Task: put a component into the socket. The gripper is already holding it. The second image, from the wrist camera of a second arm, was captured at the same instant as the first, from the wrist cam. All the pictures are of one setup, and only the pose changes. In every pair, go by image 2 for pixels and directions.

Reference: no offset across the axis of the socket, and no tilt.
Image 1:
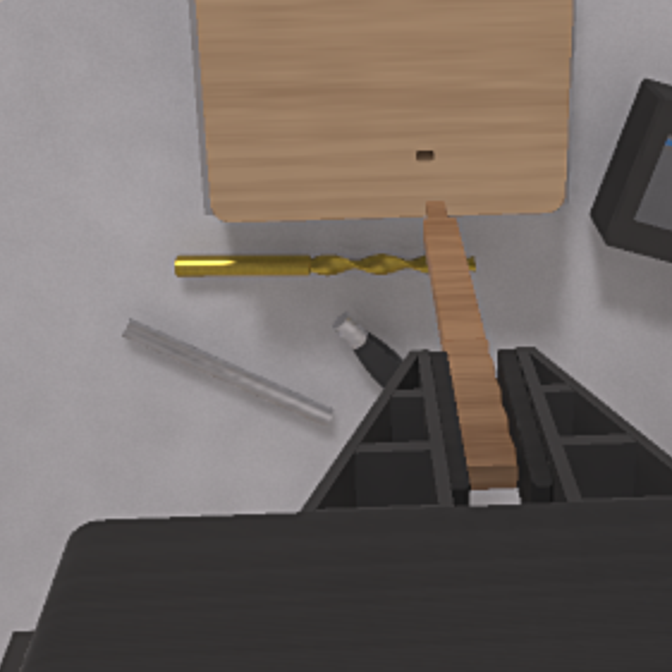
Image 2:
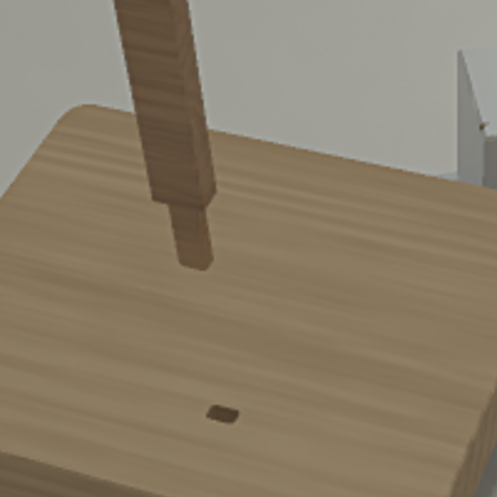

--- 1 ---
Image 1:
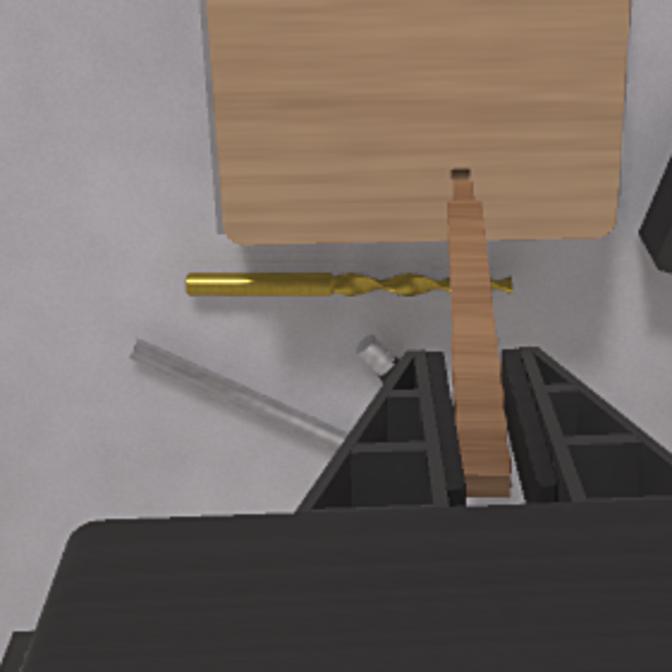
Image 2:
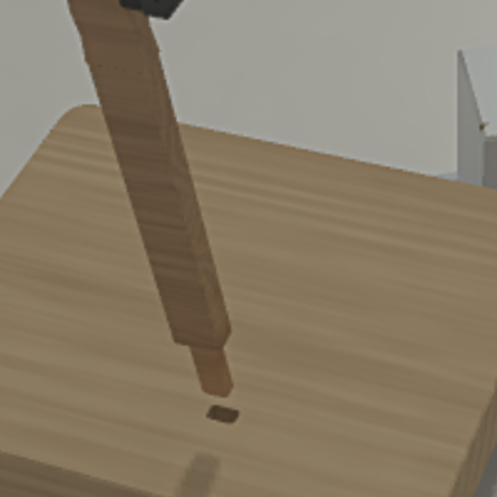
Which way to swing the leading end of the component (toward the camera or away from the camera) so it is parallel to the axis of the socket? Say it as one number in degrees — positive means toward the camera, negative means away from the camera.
1
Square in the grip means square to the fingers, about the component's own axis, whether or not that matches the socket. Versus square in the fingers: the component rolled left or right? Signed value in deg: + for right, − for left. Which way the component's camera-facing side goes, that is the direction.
0
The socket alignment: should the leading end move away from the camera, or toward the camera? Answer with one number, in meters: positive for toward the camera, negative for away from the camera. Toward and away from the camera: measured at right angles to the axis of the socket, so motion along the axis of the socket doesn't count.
0.0000
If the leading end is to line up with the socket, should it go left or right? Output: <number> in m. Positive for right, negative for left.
0.0000
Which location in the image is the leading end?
(218, 390)
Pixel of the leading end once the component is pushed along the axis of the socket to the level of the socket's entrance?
(222, 414)

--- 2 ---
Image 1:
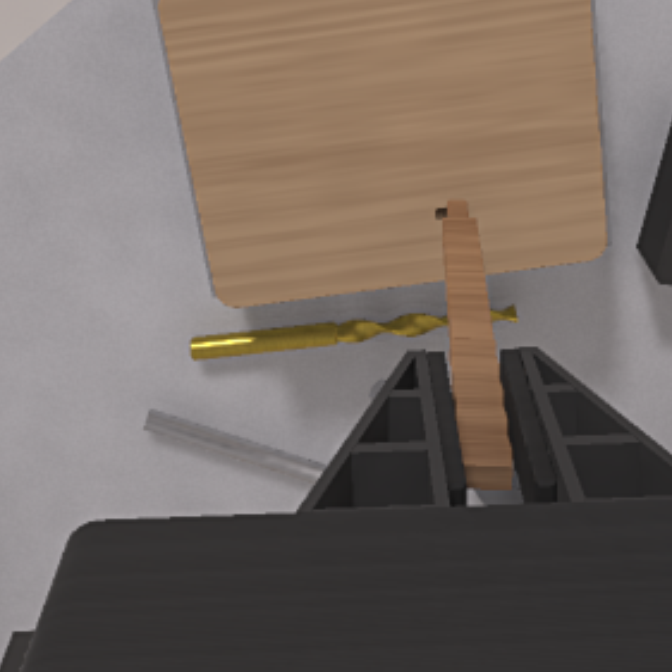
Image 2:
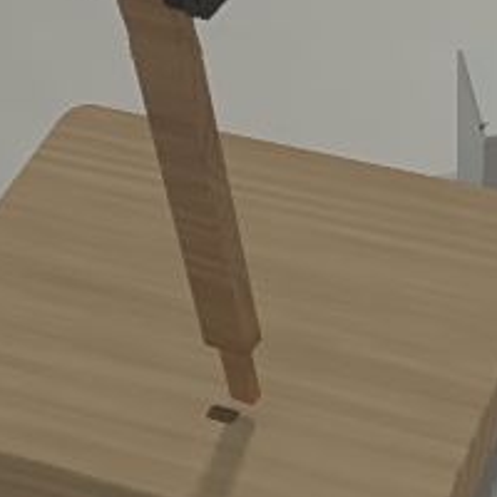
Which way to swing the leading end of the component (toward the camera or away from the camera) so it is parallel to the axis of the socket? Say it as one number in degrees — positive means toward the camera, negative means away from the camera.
-2
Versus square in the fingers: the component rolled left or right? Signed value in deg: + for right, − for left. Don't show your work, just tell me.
-2
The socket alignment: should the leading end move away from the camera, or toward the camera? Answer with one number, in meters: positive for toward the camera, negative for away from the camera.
0.0008
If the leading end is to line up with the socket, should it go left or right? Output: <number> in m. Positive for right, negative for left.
-0.0032
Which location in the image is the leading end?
(246, 397)
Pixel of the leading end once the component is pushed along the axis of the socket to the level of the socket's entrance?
(247, 405)

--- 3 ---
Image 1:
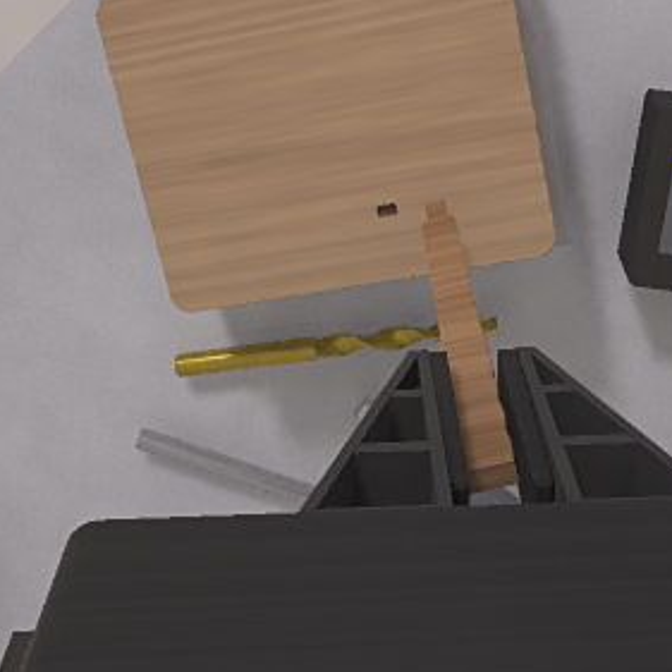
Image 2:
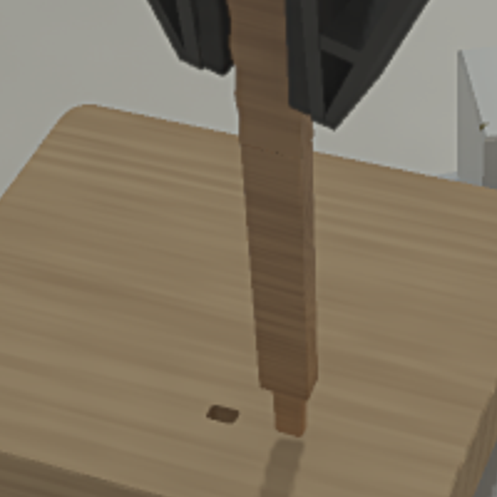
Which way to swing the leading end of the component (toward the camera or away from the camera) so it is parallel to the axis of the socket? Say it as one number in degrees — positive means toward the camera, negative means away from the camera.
7
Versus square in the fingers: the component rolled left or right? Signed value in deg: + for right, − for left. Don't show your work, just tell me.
12
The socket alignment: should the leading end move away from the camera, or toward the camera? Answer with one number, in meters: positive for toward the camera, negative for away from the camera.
-0.0048
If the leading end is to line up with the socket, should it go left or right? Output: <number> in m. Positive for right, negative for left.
-0.0081
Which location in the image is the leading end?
(291, 428)
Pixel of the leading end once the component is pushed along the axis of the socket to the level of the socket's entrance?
(291, 433)

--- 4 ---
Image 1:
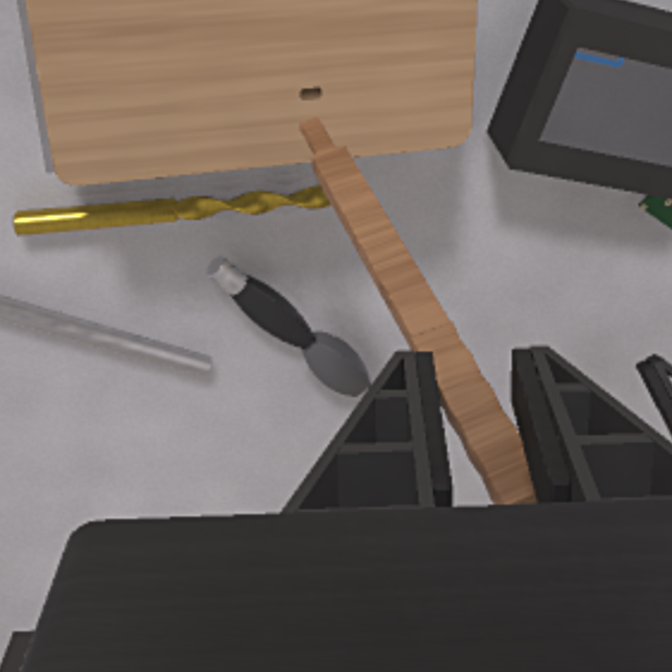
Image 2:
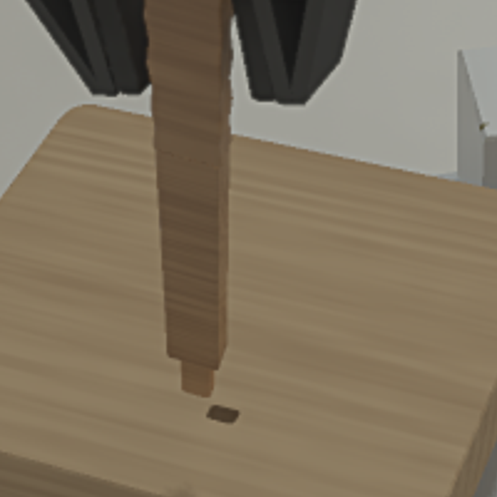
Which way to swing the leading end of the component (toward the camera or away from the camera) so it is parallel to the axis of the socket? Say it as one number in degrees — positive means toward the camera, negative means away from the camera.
17
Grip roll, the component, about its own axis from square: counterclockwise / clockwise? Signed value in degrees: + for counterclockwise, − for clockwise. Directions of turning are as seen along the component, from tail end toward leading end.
1
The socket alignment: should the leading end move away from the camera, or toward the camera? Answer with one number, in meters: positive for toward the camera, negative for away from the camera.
-0.0012
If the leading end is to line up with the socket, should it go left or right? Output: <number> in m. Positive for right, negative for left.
0.0025
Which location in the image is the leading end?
(197, 388)
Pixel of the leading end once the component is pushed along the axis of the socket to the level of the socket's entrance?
(204, 424)

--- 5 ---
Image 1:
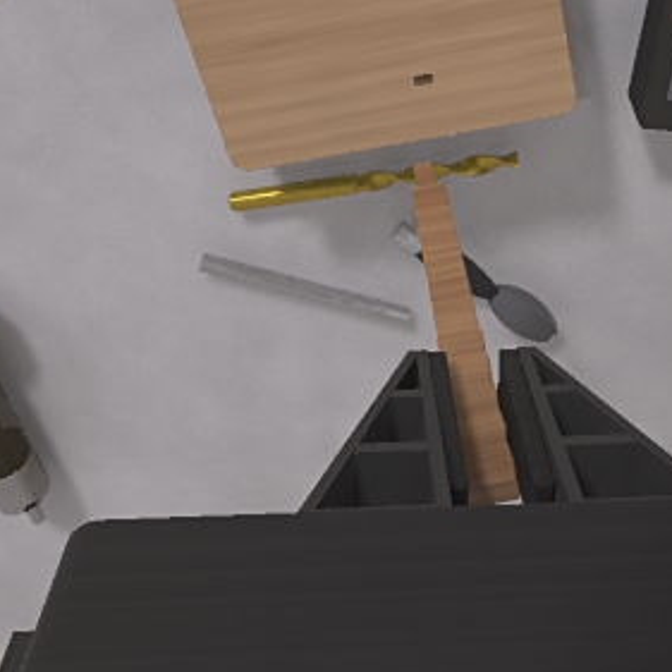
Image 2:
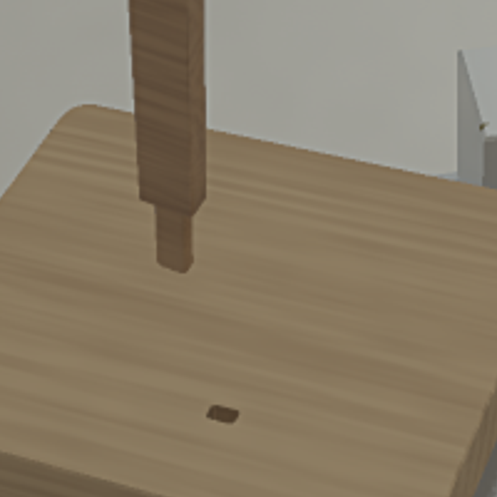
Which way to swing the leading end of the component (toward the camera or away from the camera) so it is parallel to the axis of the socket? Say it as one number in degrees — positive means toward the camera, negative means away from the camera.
4
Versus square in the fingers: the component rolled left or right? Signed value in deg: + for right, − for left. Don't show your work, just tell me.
10
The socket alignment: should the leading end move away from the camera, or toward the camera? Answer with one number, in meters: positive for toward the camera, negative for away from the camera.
-0.0029
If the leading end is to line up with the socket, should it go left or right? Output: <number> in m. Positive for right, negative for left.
0.0023
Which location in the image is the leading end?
(175, 264)
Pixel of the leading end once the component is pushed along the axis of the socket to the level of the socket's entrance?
(207, 434)
